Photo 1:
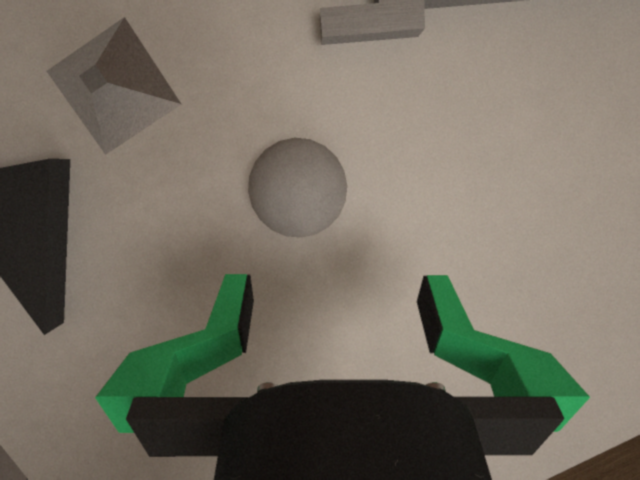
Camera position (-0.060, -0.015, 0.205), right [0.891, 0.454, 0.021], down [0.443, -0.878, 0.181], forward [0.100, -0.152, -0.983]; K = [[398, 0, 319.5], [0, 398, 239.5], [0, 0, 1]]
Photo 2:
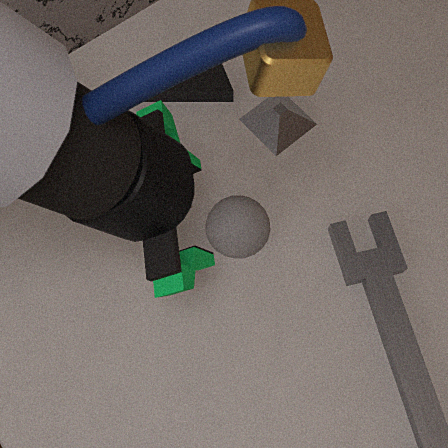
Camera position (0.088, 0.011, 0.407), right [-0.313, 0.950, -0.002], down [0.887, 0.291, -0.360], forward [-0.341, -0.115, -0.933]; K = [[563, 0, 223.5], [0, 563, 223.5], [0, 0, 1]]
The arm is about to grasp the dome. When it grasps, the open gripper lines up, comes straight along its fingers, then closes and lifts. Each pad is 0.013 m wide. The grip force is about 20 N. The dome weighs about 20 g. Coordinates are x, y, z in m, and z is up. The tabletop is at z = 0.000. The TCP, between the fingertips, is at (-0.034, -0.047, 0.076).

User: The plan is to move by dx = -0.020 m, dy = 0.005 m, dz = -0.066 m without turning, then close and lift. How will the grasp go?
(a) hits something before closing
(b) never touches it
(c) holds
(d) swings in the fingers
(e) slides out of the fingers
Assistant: e
